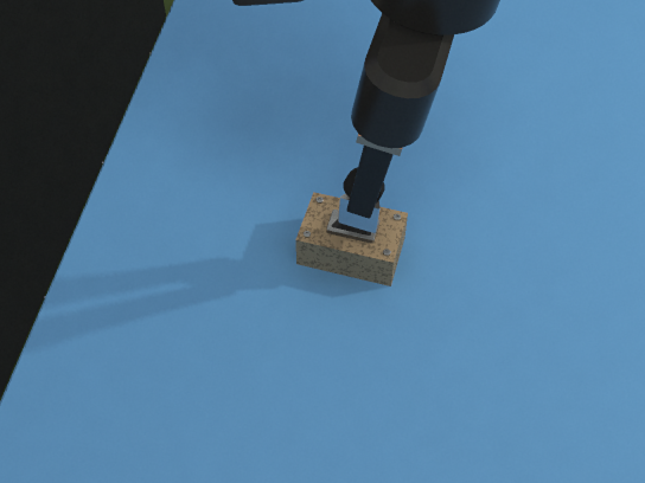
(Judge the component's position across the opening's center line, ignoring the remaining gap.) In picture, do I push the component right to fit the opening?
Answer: No

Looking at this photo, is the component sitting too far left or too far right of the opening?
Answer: It's sitting too far right.

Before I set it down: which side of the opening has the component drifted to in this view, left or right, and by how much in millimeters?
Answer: Right, 3.7 millimeters

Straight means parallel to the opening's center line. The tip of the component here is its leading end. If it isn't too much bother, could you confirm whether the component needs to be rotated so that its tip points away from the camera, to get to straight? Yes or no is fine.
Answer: Yes

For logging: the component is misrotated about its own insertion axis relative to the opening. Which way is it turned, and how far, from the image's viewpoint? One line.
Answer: clockwise 6 degrees

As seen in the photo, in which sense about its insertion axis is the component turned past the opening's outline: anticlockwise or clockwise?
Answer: clockwise

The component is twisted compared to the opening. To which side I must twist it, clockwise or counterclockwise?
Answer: Counterclockwise

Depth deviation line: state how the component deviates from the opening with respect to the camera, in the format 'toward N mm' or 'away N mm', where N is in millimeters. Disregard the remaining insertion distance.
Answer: toward 5.8 mm

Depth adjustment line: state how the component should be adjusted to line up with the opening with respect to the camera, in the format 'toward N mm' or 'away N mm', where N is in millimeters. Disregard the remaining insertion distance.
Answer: away 5.8 mm

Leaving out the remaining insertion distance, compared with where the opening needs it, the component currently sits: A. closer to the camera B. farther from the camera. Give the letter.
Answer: A
